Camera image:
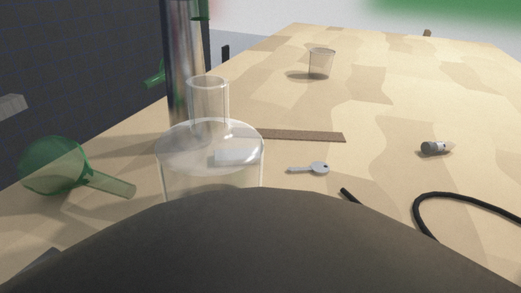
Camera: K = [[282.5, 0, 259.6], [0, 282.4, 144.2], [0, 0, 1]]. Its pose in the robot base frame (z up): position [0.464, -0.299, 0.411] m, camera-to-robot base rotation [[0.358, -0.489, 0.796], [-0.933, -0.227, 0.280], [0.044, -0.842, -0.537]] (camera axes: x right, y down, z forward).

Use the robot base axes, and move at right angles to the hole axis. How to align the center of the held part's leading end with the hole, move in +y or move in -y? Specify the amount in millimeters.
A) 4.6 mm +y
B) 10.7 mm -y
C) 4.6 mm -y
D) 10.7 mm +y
C

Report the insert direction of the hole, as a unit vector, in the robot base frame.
[0.00, 0.00, -1.00]

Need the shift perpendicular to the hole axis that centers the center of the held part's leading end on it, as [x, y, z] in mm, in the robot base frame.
[-4.0, -4.6, 0.0]

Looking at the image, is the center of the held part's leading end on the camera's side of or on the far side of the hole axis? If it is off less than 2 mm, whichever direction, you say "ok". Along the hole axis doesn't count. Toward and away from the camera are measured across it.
far side

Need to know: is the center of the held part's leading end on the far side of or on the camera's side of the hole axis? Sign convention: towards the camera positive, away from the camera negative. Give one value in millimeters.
-5.8

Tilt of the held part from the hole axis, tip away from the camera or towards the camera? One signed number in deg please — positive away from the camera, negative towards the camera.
-2.1

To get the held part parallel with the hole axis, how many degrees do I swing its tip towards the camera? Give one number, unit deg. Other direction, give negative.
-2.1
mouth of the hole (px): (207, 80)
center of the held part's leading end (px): (200, 19)
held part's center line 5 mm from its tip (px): (199, 9)
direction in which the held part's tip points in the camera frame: [-0.01, 0.86, 0.51]
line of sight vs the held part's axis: 83.2°
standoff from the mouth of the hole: 31.6 mm
